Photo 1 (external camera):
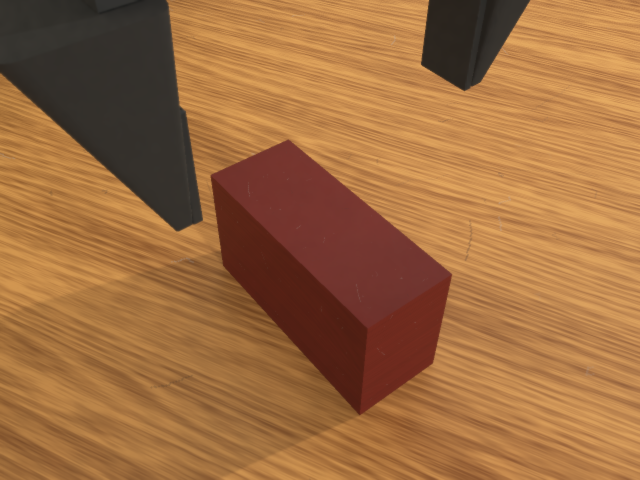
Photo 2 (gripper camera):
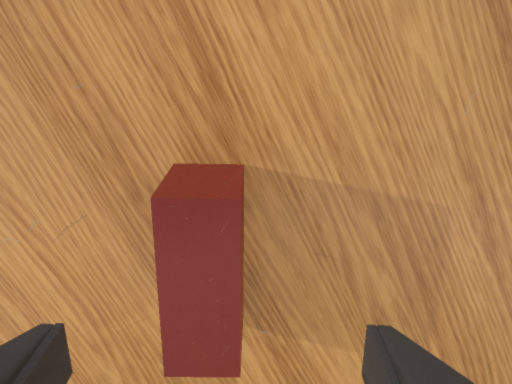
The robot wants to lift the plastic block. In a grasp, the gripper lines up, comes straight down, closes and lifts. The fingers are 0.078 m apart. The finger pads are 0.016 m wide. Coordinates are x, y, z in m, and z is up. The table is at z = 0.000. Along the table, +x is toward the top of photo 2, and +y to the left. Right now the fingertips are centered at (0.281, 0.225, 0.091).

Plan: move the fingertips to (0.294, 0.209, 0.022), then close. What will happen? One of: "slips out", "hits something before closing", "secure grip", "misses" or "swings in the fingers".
hits something before closing

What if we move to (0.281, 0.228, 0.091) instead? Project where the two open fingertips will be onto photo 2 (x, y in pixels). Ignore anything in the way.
(55, 347) and (350, 349)
